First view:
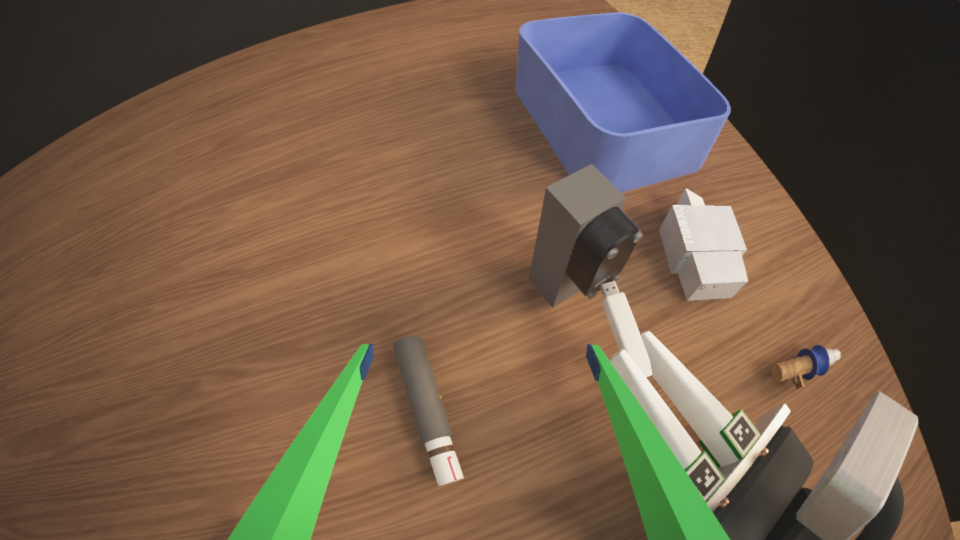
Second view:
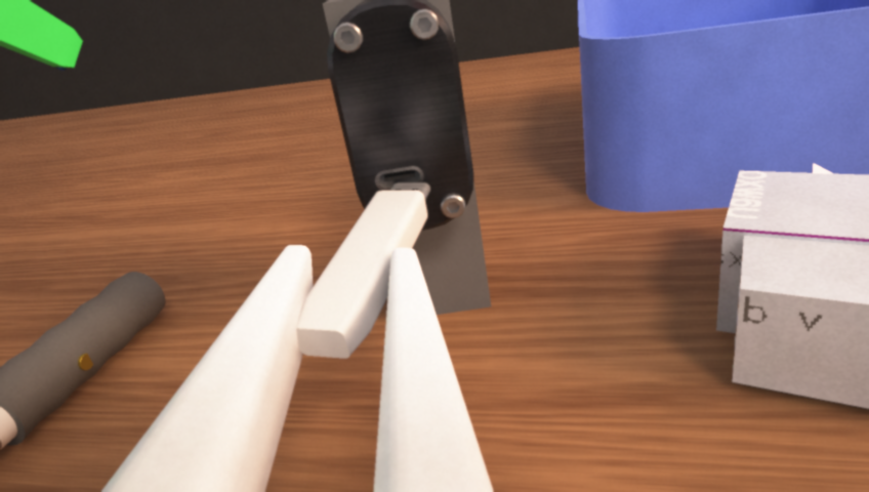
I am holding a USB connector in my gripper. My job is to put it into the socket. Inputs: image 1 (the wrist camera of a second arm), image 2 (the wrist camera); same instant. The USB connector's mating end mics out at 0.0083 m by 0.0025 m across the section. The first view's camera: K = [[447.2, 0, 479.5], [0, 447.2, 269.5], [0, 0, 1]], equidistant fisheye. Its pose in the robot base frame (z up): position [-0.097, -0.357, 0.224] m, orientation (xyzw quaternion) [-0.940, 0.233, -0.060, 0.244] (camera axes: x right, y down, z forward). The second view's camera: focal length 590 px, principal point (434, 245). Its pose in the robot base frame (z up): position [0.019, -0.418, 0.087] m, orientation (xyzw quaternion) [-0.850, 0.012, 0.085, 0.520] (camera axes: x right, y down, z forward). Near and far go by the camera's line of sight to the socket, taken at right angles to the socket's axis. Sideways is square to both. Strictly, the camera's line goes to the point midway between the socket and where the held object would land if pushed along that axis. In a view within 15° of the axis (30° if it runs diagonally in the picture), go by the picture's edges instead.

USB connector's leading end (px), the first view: (607, 283)
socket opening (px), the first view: (602, 281)
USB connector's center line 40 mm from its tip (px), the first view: (637, 363)
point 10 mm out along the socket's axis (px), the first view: (615, 297)
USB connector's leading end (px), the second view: (411, 187)
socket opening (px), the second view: (399, 178)
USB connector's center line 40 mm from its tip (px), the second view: (340, 310)
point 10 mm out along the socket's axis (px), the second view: (398, 196)
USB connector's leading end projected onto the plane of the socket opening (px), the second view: (412, 184)
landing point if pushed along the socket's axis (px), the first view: (604, 280)

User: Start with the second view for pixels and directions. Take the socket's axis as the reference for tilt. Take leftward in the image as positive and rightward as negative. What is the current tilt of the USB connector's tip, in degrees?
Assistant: -15.3°

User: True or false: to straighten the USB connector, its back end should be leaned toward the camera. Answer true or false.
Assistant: true

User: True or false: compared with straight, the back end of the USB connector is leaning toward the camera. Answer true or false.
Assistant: false

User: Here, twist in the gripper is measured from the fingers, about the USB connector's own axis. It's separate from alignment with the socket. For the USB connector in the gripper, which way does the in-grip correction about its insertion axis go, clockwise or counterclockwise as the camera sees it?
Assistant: clockwise

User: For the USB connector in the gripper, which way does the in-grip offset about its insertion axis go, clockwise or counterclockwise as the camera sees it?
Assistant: counterclockwise

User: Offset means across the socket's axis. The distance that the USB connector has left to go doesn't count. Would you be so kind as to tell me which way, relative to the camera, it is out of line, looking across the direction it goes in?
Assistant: Away from the camera

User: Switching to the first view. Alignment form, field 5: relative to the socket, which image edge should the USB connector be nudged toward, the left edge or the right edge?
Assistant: Left edge
